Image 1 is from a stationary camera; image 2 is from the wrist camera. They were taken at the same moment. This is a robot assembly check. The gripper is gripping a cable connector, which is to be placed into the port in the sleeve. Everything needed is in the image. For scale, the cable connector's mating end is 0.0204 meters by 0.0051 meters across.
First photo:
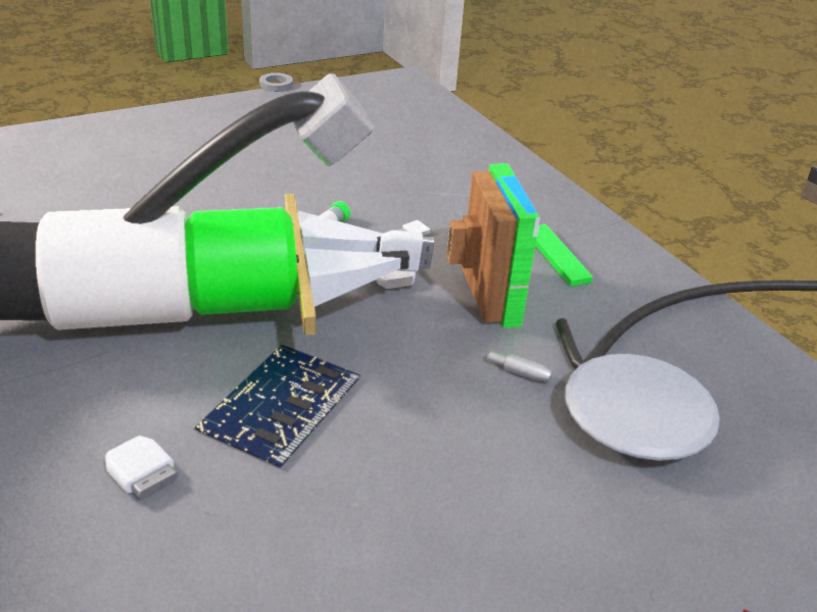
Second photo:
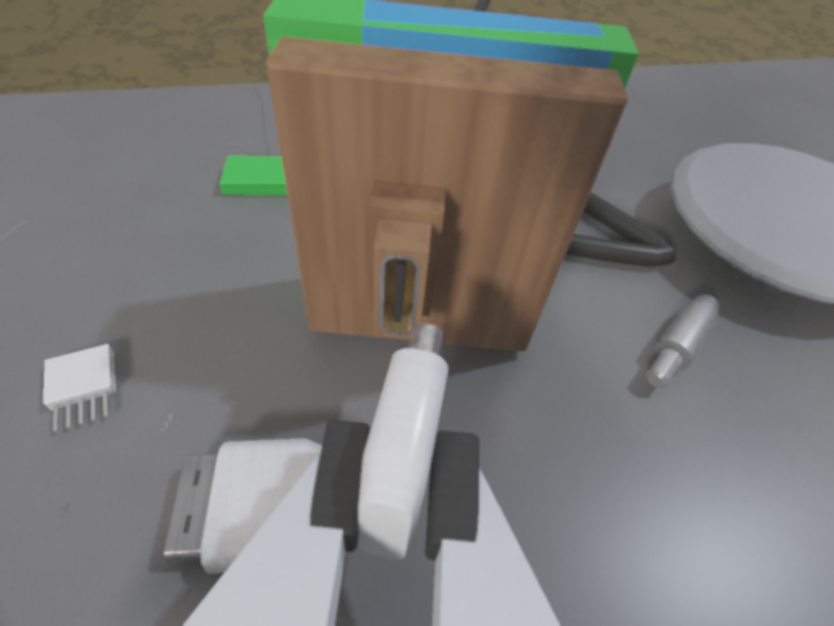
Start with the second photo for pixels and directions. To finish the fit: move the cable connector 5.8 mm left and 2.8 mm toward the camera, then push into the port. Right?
Not yet. Tilt the cable connector's tail end 7 degrees right and 4 degrees away from the camera, pivoting on its leading end. Then make that move, and slide it straight in.
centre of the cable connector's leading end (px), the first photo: (432, 253)
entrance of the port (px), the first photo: (449, 242)
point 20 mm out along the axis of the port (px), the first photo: (416, 244)
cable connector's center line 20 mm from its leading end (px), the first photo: (398, 251)
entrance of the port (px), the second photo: (398, 298)
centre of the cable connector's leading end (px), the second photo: (423, 361)
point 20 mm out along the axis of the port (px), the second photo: (386, 390)
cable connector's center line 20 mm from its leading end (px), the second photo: (399, 464)
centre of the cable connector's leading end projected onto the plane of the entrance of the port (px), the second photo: (427, 311)
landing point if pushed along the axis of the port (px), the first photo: (451, 252)
